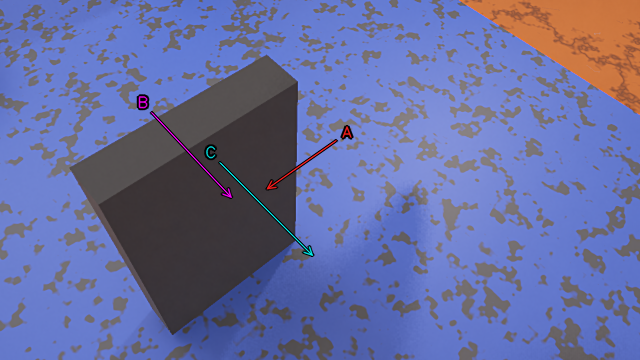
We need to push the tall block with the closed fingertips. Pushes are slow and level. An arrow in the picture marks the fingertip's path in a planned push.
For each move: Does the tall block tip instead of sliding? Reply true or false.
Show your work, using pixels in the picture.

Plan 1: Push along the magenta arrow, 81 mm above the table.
Center of mass: (213, 214)
Path: (151, 112) to (230, 197)
The push is 81 mm up, and the edge of the base is 7 mm past the center of mass.
Tipping takes table friction over about 0.1, and most tables have more.
Answer: true
